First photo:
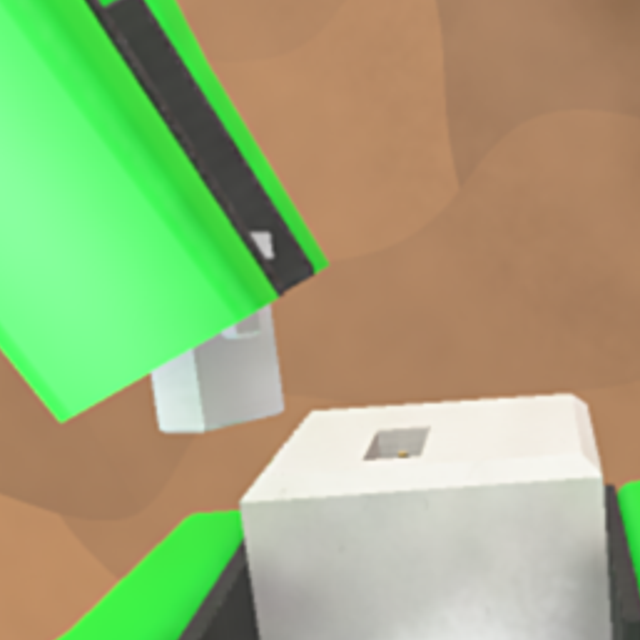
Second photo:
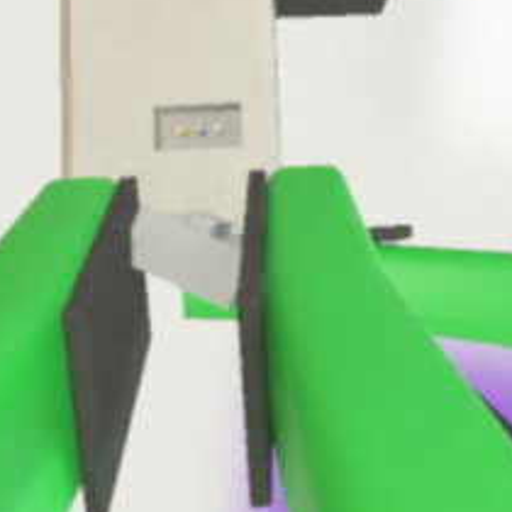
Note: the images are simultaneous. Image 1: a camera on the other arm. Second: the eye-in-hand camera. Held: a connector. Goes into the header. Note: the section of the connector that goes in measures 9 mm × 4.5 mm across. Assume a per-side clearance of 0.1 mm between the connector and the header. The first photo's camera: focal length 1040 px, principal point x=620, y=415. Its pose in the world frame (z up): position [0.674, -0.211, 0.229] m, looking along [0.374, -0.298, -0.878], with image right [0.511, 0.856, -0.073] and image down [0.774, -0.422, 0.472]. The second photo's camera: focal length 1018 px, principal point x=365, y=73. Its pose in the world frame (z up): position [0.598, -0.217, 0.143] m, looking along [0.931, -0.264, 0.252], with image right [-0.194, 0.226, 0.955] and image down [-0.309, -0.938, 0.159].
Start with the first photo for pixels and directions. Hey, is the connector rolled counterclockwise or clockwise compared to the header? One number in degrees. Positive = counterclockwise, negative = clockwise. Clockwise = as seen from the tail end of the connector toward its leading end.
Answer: -27
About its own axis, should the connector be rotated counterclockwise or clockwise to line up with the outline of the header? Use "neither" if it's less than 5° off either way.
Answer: counterclockwise
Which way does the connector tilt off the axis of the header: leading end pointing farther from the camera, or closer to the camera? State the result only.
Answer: closer
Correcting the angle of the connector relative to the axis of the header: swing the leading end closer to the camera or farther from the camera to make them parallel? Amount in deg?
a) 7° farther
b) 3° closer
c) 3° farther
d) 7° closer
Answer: a
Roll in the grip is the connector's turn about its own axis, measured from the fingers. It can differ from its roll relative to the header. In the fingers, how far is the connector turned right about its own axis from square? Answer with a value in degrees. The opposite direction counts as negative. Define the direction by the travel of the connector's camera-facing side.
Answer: -27
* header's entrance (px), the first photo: x=398, y=442
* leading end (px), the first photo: x=224, y=422
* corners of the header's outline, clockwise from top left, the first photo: x=377, y=429, x=431, y=426, x=421, y=456, x=361, y=461
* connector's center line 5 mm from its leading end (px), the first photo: x=216, y=360
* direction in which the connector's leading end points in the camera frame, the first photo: [0.09, 0.99, 0.14]
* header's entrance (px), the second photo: x=197, y=126
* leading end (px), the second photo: x=220, y=252
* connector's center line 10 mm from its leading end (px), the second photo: x=197, y=255
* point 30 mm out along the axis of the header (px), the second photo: x=156, y=74
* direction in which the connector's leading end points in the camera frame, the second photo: [0.07, 0.15, 0.99]
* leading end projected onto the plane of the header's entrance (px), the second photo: x=223, y=252
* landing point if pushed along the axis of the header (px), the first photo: x=230, y=461
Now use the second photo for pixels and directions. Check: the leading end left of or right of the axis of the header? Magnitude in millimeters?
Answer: 3.0 mm right
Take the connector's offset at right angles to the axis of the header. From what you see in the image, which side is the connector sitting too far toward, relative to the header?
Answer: The right
